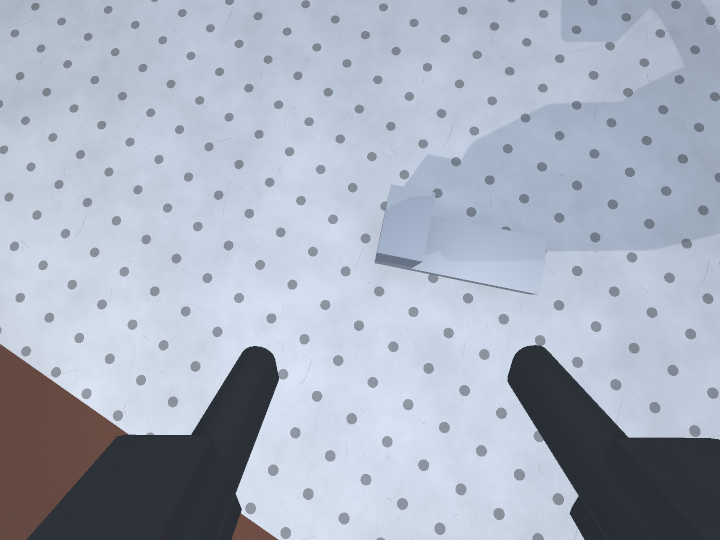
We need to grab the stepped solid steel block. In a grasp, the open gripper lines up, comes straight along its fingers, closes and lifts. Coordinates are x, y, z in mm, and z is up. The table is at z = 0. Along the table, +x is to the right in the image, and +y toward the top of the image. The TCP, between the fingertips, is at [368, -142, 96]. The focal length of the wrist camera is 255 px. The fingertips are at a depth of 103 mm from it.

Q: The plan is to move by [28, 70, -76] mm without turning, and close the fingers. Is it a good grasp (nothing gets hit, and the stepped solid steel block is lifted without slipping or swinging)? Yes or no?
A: Yes
